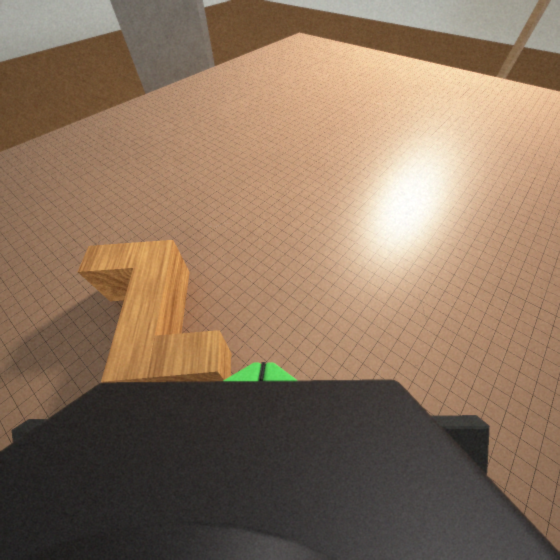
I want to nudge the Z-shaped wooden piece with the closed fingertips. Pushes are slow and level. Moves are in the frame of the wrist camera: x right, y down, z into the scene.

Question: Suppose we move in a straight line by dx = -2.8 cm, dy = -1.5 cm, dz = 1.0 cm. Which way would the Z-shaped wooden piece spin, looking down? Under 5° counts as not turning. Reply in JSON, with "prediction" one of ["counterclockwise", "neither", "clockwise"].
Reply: {"prediction": "neither"}
